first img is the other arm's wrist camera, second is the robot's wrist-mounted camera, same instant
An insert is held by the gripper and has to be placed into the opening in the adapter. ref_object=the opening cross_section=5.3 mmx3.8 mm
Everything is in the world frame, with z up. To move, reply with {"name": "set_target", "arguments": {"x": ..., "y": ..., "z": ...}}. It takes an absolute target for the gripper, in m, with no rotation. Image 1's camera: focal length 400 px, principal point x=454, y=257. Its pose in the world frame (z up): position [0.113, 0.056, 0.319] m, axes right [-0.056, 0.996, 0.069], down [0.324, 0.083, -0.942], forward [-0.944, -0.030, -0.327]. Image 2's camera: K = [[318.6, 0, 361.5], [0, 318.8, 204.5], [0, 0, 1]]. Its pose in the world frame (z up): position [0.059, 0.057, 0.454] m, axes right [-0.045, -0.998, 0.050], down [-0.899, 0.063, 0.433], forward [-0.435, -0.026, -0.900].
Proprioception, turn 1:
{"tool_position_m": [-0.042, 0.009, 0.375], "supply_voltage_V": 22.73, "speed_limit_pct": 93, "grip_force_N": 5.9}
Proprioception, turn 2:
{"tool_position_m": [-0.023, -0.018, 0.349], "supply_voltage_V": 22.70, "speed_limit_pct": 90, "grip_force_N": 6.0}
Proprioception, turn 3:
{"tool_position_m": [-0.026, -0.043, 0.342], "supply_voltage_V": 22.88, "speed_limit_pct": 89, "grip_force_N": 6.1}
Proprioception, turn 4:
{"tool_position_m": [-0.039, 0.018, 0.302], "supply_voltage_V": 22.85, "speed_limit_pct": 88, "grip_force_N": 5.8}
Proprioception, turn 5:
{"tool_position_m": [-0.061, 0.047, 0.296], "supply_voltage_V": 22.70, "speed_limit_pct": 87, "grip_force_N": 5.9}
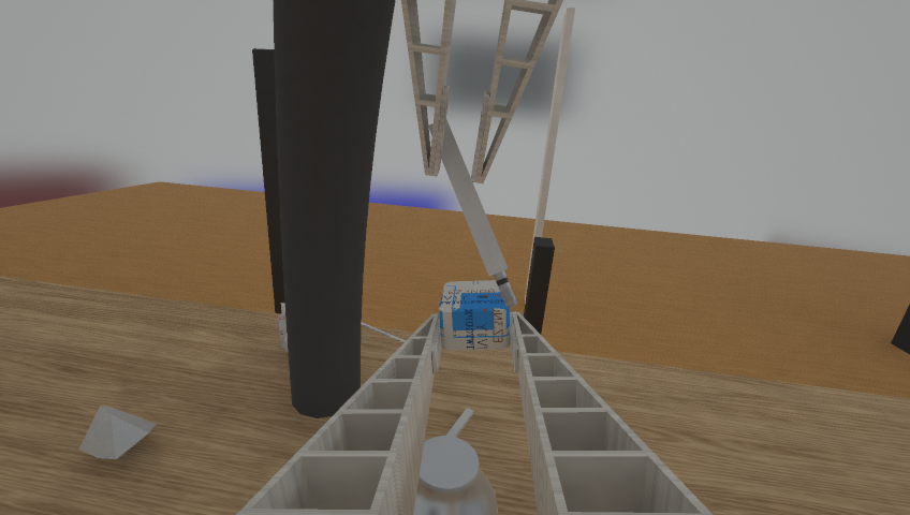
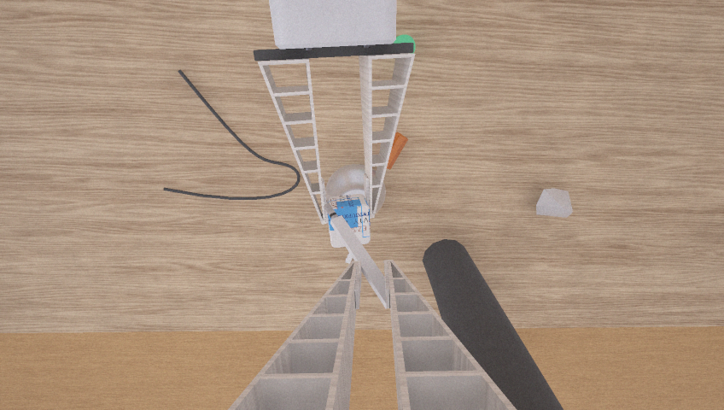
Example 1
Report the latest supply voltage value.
22.70 V
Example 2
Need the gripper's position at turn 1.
[-0.042, 0.009, 0.375]
